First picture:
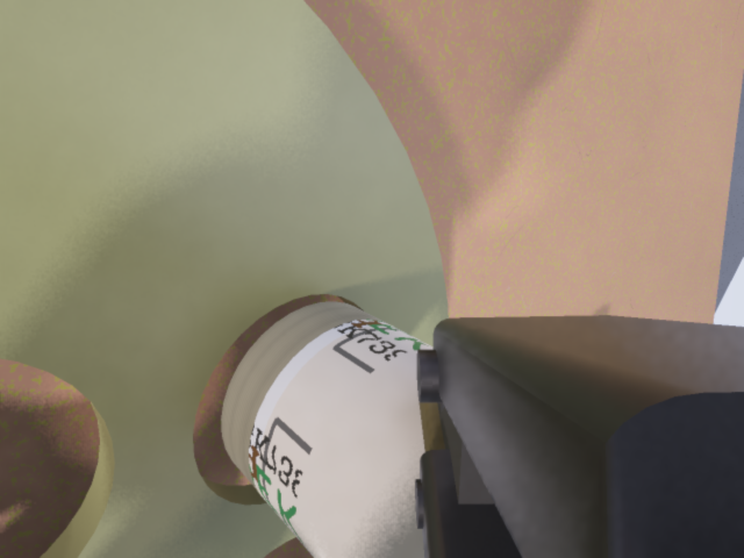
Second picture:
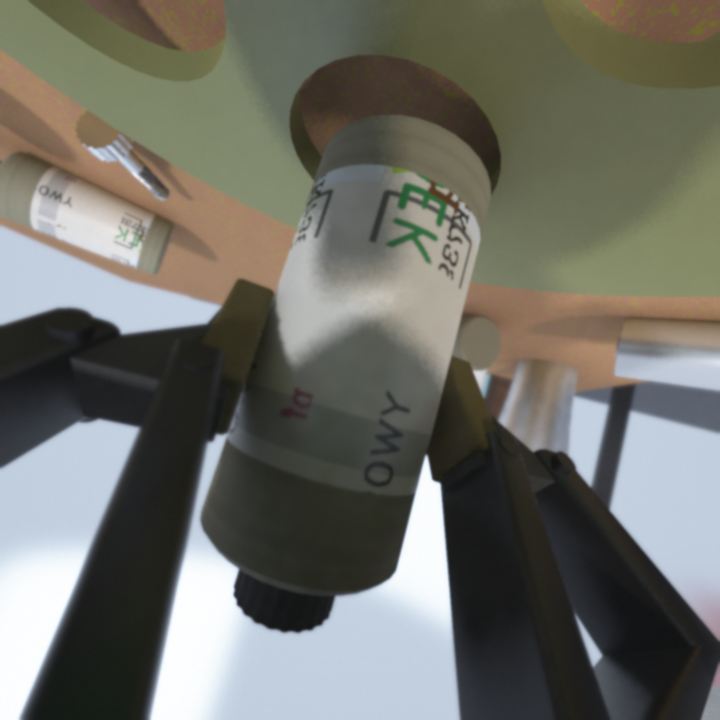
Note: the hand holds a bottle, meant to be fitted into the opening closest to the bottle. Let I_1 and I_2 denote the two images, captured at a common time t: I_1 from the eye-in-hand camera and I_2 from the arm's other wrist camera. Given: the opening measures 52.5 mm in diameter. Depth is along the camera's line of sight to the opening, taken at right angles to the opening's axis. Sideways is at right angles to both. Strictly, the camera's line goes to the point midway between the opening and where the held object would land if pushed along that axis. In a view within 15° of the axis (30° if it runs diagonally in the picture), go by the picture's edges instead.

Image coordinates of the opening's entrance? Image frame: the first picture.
x=300, y=400
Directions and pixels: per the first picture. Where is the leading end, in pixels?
x=306, y=387
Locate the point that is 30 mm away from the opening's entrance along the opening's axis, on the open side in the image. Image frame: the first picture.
x=392, y=469
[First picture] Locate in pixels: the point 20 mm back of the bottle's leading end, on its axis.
x=363, y=432
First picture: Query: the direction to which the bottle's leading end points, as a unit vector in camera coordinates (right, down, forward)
[-0.66, -0.30, 0.69]
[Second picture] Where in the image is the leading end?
x=404, y=187
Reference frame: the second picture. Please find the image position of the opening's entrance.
x=390, y=168
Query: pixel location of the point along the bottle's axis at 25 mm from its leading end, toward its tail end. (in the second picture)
x=378, y=275
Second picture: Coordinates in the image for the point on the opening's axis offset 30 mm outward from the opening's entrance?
x=356, y=278
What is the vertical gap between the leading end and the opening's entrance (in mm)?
2.6
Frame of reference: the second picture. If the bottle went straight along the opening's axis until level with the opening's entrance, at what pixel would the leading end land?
x=407, y=178
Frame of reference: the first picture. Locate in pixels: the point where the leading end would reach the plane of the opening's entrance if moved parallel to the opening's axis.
x=299, y=383
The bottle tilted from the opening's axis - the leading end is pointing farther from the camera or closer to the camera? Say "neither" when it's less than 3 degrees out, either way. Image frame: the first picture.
neither
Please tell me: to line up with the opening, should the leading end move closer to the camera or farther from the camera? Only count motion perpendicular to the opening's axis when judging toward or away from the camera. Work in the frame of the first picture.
farther
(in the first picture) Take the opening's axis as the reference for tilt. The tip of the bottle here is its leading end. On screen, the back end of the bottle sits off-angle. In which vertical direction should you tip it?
Up
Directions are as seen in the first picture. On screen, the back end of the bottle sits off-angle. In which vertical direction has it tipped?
Down
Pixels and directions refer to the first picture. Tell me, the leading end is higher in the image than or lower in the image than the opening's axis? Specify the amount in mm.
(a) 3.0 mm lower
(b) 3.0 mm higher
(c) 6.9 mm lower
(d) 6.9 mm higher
b
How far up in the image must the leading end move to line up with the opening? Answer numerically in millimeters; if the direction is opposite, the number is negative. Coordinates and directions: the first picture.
-3.0
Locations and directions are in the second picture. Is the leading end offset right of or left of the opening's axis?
right
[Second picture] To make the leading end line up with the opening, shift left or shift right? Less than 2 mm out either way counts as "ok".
left
